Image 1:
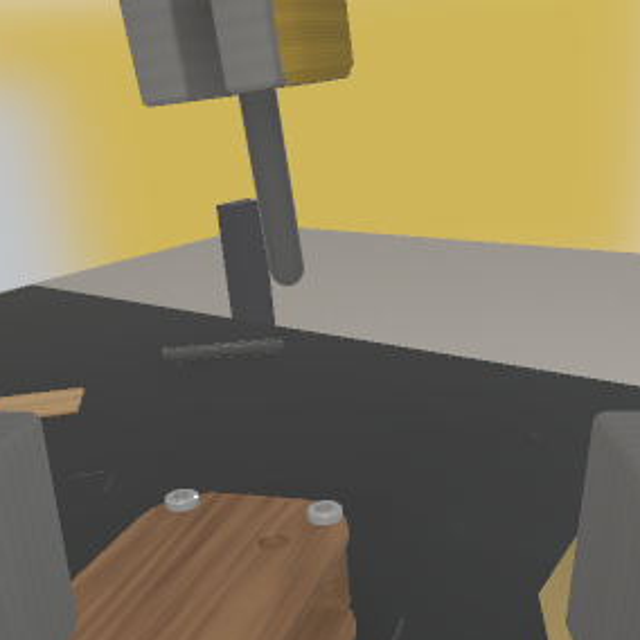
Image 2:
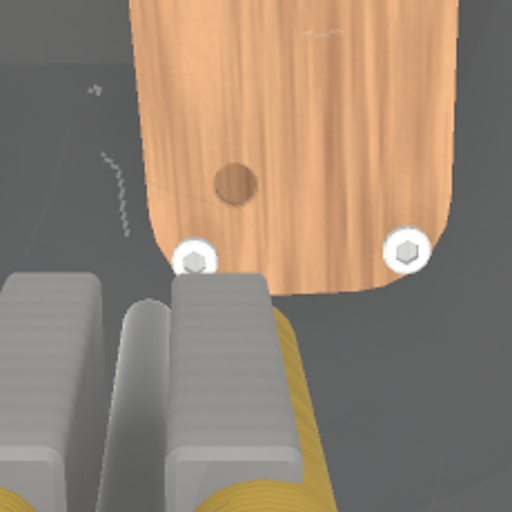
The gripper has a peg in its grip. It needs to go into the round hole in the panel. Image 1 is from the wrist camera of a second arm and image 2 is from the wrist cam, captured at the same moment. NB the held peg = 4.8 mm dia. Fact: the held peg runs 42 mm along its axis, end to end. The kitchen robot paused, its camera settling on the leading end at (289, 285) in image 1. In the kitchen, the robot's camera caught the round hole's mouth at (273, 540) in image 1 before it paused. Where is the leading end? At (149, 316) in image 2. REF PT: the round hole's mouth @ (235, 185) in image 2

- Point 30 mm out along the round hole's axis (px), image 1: (250, 362)
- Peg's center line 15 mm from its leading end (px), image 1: (270, 168)
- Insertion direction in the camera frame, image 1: [0.06, 0.86, 0.50]
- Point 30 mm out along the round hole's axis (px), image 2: (225, 260)
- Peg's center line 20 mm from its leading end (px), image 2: (142, 410)
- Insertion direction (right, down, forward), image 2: [0.07, -0.46, 0.88]
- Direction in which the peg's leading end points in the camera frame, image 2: [0.00, -0.46, 0.89]
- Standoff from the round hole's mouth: 40.6 mm
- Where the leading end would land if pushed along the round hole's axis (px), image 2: (183, 201)
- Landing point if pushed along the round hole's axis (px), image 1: (315, 539)
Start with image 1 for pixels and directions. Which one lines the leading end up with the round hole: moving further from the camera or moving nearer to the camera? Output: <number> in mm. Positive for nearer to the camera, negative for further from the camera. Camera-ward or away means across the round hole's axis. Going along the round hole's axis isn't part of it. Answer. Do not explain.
-1.2
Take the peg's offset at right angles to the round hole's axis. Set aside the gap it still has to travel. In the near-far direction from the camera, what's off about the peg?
It's too near the camera.
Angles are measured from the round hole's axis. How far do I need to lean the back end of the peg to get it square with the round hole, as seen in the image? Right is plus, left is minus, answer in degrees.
4°
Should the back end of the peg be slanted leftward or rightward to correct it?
It should be slanted rightward.
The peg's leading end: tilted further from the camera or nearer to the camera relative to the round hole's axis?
Nearer
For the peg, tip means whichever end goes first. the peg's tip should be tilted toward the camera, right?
no
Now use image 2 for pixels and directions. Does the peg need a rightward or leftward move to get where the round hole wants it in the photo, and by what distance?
Rightward, 6.6 mm
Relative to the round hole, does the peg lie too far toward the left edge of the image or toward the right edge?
It lies too far toward the left edge.
